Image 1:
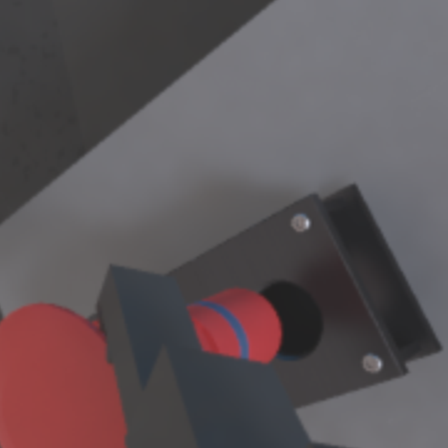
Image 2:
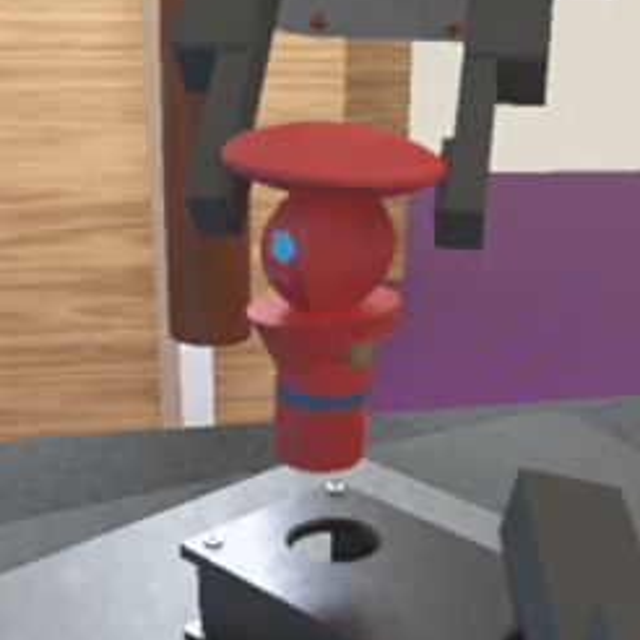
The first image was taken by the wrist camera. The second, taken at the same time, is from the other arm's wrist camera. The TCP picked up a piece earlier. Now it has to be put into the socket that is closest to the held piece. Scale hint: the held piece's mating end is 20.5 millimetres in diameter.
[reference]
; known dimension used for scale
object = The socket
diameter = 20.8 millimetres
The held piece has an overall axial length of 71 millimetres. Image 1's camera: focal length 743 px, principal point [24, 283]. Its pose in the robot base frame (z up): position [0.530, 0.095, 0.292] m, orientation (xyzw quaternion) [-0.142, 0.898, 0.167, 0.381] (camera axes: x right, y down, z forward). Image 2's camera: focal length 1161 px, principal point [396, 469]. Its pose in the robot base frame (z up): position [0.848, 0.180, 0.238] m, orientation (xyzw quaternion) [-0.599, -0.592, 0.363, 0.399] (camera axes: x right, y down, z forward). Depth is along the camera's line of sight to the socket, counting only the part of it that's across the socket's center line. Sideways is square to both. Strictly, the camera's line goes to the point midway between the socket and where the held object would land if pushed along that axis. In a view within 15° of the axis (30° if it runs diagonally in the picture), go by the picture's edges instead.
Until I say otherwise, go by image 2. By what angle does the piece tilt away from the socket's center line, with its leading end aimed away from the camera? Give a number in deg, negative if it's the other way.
0
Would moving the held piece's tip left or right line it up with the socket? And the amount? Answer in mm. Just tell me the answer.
3.9 mm right
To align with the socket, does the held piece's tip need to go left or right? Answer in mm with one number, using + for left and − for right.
-3.9
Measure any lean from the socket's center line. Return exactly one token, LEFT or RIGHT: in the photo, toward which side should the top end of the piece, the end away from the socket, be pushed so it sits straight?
LEFT
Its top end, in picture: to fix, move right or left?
left
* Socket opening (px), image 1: [283, 320]
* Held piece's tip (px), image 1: [245, 326]
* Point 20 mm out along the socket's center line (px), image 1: [243, 338]
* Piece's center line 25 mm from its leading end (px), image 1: [185, 355]
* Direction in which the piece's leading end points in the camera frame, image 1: [0.74, -0.23, 0.63]
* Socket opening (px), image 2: [333, 539]
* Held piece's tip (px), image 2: [318, 454]
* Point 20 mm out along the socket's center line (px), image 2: [335, 461]
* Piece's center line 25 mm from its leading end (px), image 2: [323, 350]
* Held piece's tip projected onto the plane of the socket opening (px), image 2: [317, 538]
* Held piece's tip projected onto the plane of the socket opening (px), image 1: [287, 308]
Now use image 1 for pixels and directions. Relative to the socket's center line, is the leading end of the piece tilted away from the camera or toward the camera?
Toward
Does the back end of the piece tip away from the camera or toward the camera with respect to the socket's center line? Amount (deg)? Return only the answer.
2° away
